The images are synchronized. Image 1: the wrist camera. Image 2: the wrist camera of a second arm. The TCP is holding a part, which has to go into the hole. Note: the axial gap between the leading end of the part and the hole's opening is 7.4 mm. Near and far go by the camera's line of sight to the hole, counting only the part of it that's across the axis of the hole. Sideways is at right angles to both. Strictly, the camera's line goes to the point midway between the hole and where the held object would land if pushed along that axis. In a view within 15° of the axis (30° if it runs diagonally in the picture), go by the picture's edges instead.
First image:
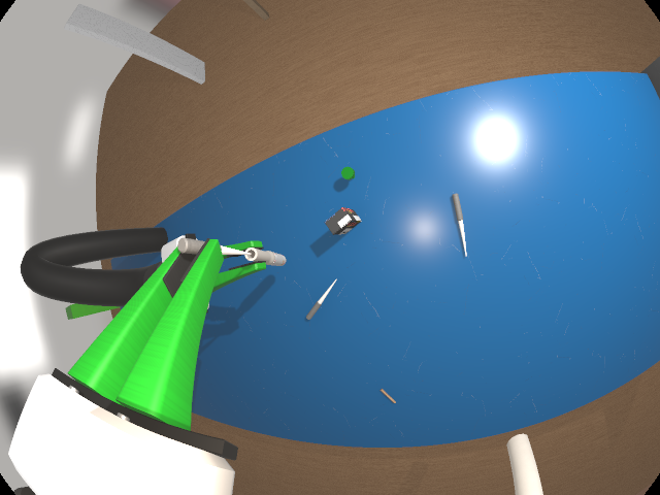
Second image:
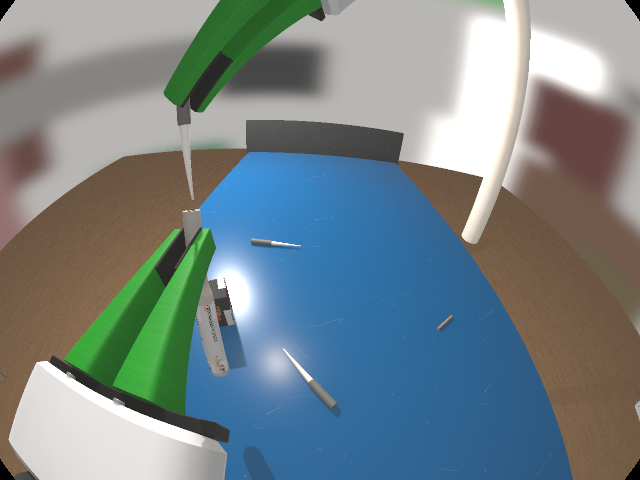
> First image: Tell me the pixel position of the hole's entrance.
(251, 254)

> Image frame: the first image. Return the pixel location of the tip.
(250, 253)

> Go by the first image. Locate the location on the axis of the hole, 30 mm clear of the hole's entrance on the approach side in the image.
(239, 251)

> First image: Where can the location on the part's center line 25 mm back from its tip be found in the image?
(236, 252)

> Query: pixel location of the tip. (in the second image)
(192, 199)

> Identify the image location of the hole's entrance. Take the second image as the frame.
(191, 210)

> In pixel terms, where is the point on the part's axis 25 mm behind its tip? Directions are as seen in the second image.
(187, 164)

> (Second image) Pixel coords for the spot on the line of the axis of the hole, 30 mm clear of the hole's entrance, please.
(189, 167)

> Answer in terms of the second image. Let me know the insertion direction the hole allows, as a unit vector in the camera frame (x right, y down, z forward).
[0.00, 0.98, 0.22]

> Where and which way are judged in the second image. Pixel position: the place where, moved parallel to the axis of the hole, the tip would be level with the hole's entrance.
(193, 210)

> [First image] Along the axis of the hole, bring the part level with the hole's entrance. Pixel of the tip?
(253, 254)

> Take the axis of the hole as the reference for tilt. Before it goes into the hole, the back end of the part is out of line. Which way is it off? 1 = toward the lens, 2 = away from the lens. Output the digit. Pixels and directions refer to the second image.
1

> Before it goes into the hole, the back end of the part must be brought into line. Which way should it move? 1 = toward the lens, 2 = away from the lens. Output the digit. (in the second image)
2

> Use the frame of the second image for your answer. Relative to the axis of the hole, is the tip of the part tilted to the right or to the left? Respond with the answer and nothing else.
right

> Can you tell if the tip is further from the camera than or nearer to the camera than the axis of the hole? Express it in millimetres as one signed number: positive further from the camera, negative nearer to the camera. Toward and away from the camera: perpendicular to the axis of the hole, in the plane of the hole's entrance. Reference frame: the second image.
+1.3

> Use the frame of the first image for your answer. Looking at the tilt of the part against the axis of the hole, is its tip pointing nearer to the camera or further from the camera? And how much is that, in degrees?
10 degrees nearer

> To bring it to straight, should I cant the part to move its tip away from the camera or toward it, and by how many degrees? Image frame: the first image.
Tip away from the camera, 10°
